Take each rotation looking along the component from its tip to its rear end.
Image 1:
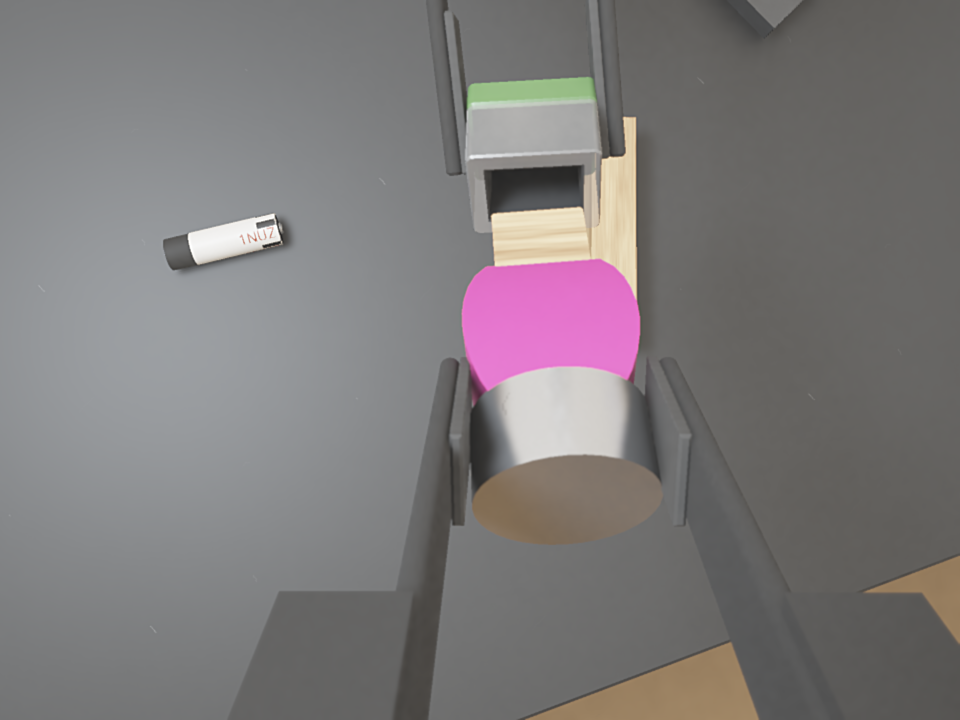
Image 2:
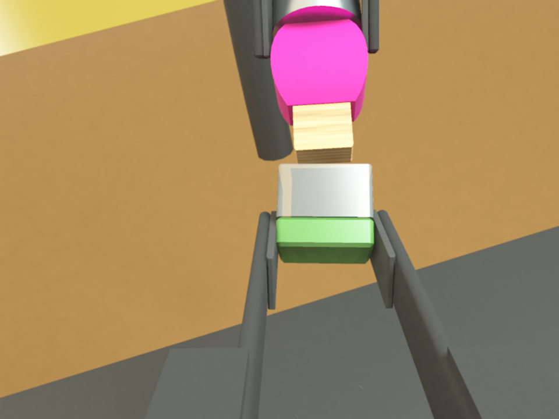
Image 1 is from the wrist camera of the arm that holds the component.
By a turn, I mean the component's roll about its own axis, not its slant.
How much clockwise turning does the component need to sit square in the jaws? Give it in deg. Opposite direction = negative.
-2
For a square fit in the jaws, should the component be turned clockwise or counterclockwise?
Counterclockwise
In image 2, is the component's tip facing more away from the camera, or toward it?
Toward
